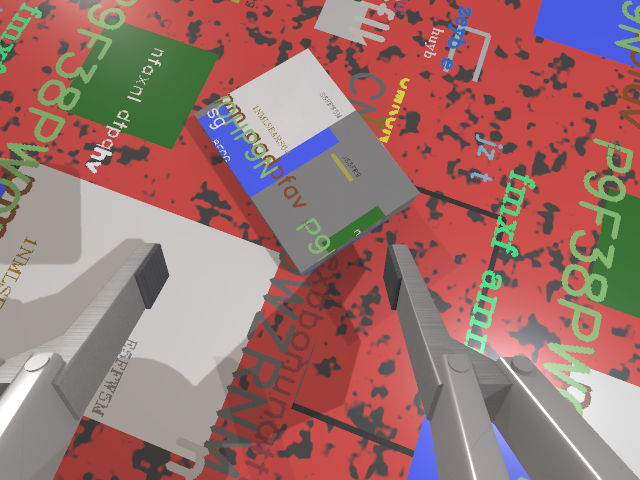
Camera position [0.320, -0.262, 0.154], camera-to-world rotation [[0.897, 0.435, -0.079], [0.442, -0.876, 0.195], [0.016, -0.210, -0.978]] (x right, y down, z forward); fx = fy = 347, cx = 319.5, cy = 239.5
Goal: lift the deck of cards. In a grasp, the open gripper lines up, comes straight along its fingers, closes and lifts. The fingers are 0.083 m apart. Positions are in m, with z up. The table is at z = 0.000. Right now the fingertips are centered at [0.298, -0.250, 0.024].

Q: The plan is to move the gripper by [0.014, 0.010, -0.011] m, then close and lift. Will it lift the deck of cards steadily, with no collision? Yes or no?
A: No
